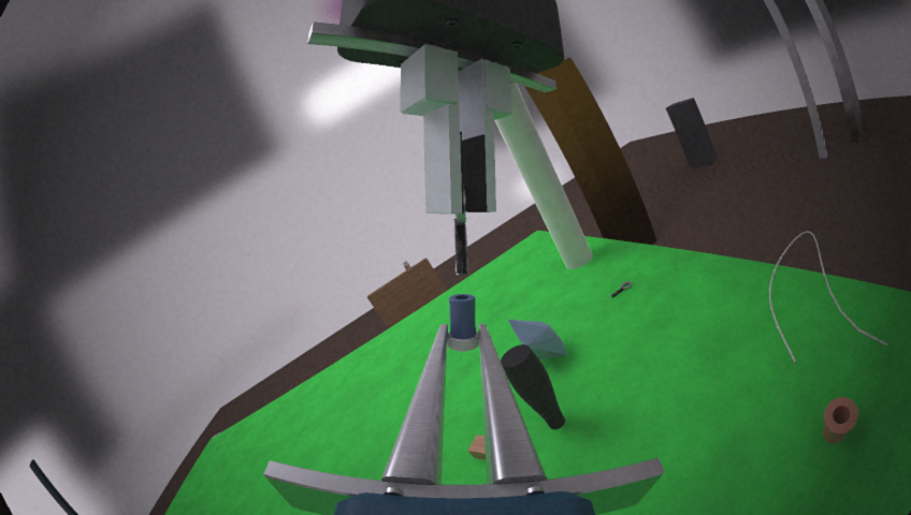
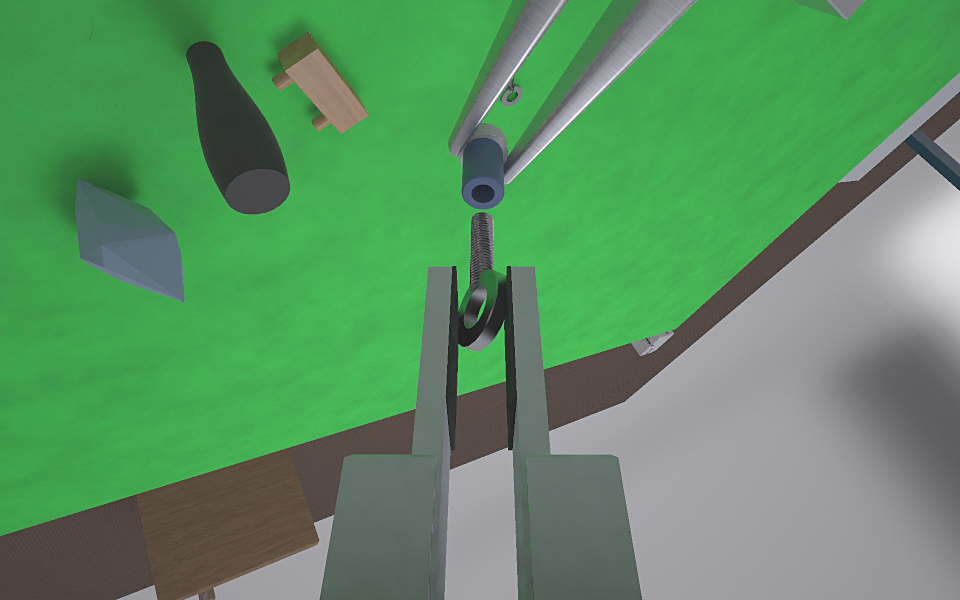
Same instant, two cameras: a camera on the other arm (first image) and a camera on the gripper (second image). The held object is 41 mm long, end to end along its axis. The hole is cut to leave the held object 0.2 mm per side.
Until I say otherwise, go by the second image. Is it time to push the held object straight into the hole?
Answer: Yes. It's lined up and straight, so slide it straight in.
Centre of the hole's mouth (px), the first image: (462, 297)
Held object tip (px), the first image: (461, 273)
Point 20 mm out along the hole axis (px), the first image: (461, 254)
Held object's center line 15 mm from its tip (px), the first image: (461, 240)
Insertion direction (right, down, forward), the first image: [0.03, 0.99, 0.16]
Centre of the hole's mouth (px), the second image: (483, 193)
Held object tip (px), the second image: (482, 219)
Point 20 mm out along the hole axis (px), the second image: (483, 243)
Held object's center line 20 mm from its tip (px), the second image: (481, 274)
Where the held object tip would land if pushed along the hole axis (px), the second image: (482, 193)
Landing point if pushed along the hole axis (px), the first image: (462, 297)
